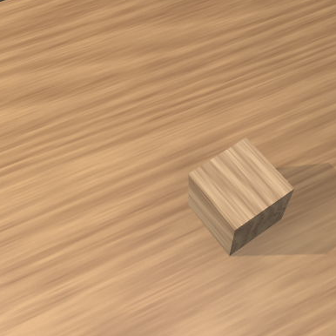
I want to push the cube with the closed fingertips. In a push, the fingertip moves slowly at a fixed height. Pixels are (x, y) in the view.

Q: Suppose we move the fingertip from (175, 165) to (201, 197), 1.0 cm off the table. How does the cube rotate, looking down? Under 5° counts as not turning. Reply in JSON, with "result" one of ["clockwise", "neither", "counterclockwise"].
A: {"result": "counterclockwise"}

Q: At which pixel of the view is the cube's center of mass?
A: (237, 197)

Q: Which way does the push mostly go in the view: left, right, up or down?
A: down
